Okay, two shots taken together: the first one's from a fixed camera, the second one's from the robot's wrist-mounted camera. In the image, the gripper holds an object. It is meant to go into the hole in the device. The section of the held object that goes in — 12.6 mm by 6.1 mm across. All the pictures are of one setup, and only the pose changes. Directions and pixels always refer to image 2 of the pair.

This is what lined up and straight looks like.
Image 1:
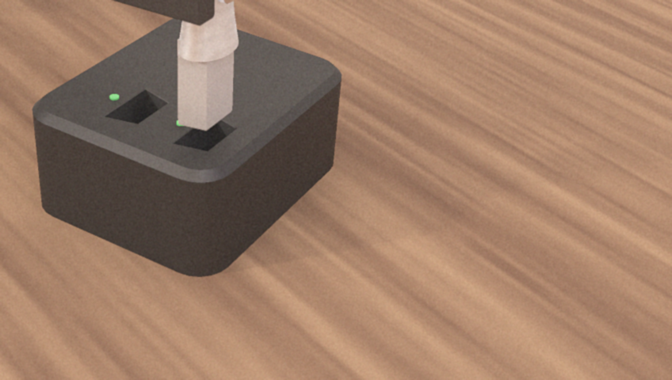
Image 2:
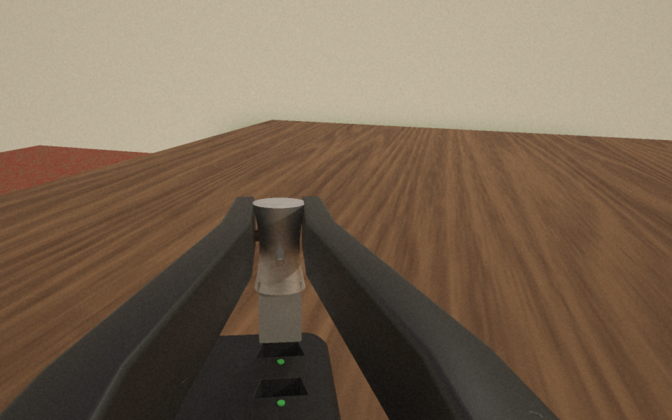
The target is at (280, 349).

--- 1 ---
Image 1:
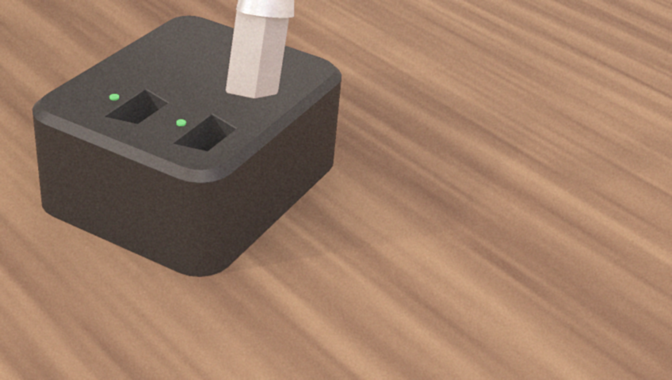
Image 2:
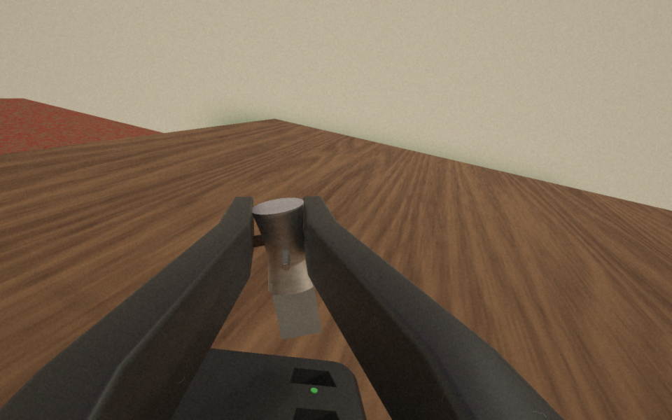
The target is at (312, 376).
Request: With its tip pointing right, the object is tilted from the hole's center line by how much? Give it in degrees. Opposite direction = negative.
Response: 18.3
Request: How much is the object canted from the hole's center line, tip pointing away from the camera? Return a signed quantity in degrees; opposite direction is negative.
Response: 8.9
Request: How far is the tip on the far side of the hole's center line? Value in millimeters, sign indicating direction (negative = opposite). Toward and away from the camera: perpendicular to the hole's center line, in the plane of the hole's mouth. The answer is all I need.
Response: 7.2
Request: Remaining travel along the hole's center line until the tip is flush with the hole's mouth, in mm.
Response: 10.6 mm

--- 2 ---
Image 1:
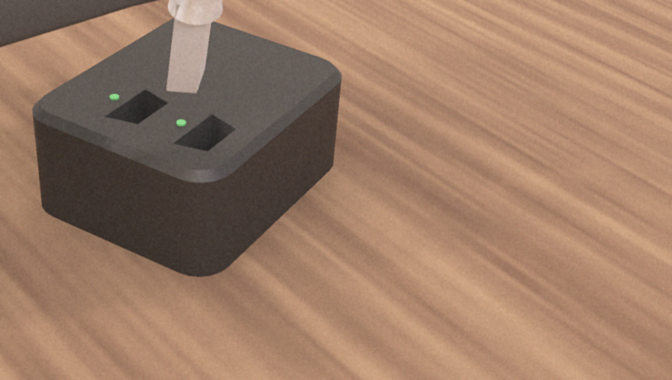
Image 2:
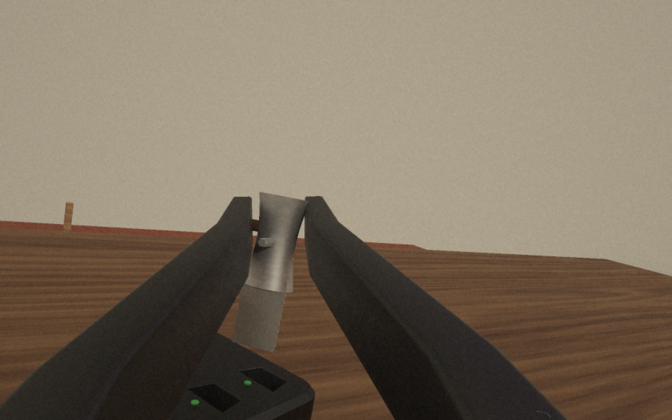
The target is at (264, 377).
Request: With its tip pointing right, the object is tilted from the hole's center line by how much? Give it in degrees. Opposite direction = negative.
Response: -1.7
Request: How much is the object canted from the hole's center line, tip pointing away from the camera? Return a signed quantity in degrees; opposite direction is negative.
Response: -6.0
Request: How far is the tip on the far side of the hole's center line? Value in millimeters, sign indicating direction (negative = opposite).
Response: -4.0
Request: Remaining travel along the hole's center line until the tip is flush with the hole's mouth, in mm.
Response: 11.3 mm

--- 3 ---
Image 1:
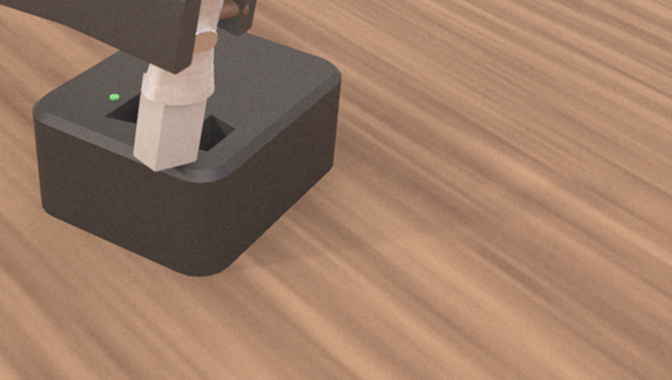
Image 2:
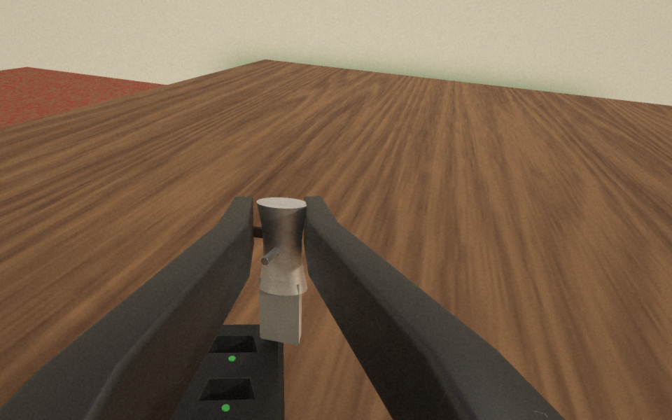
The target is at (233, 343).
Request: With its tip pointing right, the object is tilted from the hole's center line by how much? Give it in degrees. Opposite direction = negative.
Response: 2.1
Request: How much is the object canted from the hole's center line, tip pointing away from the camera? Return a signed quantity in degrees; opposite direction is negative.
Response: -7.6
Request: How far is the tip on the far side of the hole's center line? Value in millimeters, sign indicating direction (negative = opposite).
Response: 0.2
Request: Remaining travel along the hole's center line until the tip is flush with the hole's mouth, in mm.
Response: 1.9 mm

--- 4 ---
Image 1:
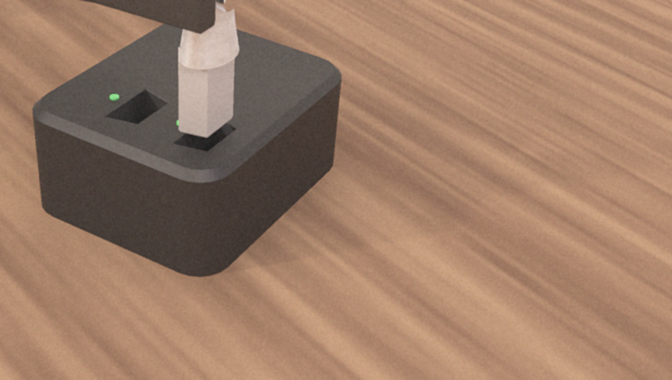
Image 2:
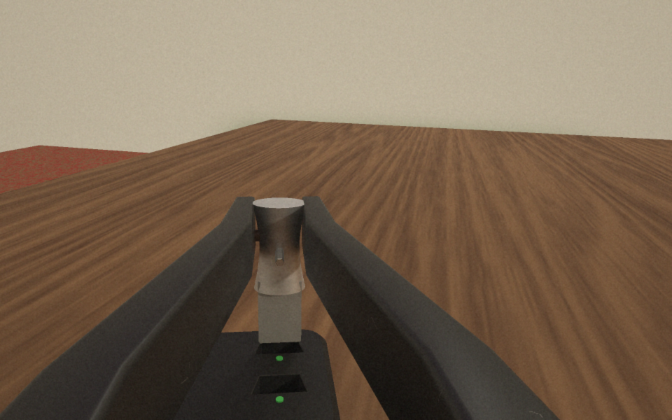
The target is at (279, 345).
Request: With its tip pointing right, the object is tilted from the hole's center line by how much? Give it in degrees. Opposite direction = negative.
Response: -0.1
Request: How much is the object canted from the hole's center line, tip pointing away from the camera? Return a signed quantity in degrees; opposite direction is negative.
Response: -0.1
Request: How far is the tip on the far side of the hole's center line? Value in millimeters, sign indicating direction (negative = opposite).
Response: 0.4
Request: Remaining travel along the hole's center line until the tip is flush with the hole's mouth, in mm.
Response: 2.8 mm

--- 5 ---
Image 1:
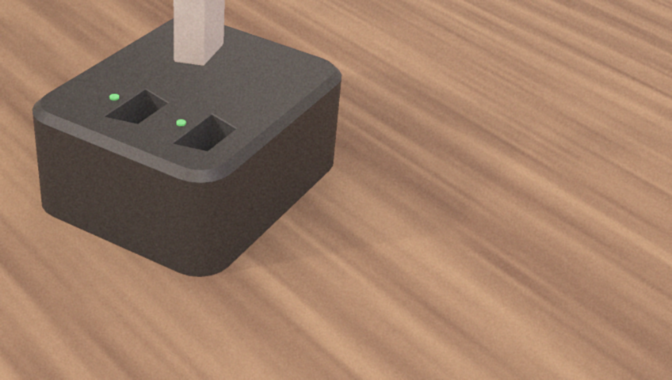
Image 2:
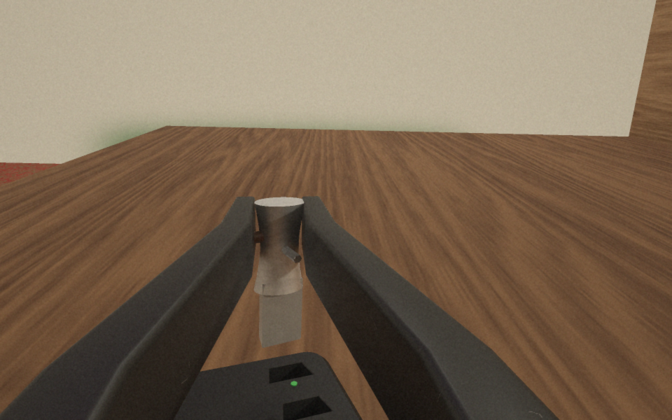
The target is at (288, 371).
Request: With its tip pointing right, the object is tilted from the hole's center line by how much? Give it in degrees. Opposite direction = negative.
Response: -1.5
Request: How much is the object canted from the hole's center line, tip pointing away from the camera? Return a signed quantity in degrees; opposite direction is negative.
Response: -2.2
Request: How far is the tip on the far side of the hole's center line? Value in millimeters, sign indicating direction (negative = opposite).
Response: -6.1
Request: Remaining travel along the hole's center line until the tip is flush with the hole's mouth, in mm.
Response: 16.1 mm
